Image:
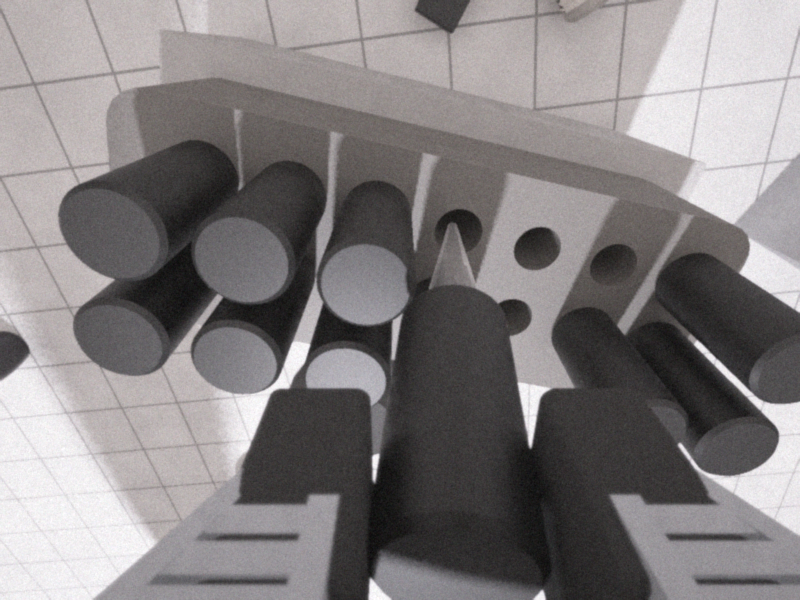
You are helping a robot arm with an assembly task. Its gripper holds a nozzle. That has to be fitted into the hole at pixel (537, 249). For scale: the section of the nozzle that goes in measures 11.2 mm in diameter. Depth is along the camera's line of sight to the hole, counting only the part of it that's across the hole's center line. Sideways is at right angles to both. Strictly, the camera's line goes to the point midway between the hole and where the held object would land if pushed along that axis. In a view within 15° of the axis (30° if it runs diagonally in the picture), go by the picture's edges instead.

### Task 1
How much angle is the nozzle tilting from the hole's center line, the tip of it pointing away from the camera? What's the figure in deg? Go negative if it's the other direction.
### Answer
0

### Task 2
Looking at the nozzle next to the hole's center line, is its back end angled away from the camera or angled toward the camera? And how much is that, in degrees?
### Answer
0°

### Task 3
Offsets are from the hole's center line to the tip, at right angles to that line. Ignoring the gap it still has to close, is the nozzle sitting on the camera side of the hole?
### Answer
Yes

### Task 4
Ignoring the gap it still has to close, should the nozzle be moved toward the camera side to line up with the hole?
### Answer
No

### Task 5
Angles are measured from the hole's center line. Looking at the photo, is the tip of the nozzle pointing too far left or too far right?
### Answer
It's pointing too far right.

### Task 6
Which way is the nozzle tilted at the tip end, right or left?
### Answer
Right

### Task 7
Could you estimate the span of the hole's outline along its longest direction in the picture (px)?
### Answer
49 px

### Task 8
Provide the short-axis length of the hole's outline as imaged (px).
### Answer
42 px

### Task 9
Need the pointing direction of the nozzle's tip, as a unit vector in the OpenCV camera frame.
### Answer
[0.09, -0.53, 0.85]

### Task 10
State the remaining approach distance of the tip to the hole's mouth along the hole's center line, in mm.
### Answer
4.3 mm

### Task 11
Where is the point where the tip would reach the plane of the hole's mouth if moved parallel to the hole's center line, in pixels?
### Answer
(450, 221)

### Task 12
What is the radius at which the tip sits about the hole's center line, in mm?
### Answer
23.7 mm
